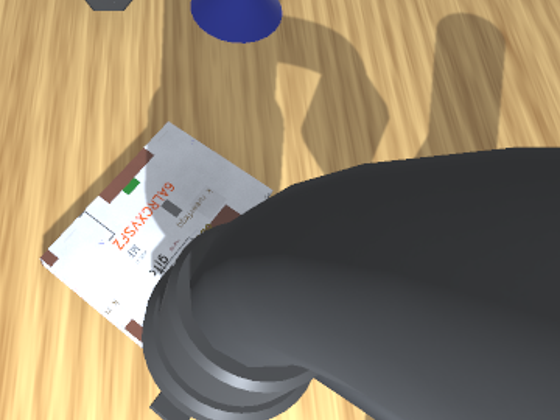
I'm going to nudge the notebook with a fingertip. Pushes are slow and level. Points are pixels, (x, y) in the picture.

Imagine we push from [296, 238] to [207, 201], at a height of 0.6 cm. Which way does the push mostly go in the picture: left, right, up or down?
left

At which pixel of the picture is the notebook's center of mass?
[158, 226]

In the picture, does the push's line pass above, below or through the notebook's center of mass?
Above it

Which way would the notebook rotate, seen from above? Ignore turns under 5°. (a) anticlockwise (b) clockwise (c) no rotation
a
